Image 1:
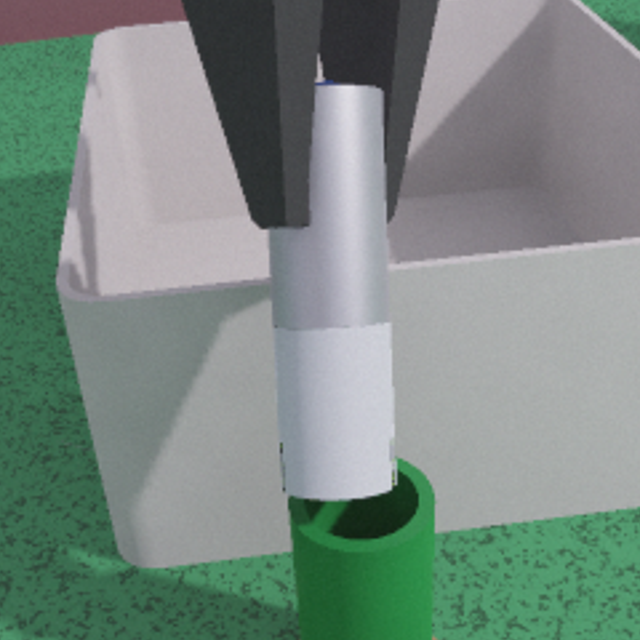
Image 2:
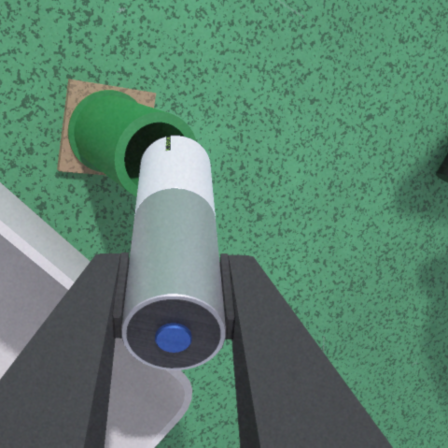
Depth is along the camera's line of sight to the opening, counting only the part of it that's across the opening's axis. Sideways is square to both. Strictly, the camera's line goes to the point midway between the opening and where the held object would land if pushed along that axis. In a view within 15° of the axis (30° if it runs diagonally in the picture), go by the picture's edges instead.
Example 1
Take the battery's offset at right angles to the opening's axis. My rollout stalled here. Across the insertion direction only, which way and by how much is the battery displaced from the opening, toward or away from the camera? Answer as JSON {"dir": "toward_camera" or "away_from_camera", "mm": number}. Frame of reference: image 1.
{"dir": "toward_camera", "mm": 1.8}
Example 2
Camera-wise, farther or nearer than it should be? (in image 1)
Nearer
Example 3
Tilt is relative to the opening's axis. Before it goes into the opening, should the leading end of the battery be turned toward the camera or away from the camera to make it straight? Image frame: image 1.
away
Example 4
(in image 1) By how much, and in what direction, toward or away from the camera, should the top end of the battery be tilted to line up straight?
28° toward the camera
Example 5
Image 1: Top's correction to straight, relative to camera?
28° toward the camera.
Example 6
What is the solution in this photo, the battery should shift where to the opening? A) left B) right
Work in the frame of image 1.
B
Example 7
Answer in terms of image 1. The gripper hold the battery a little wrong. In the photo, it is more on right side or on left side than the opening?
Left side
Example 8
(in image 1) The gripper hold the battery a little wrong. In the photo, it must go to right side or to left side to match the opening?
Right side
